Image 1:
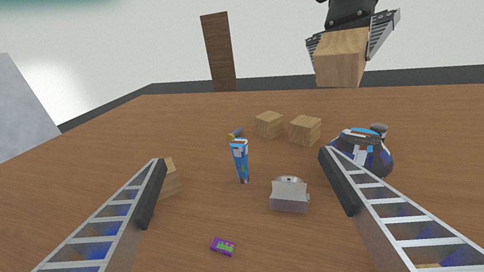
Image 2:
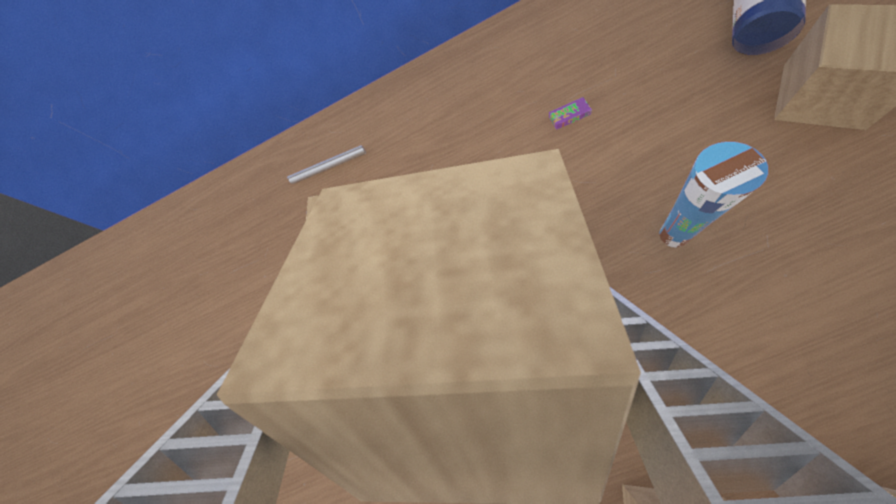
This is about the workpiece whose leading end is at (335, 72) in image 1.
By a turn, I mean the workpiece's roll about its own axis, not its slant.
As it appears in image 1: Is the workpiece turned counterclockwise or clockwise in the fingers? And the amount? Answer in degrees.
9 degrees clockwise
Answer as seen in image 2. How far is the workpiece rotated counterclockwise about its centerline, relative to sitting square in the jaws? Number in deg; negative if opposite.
9
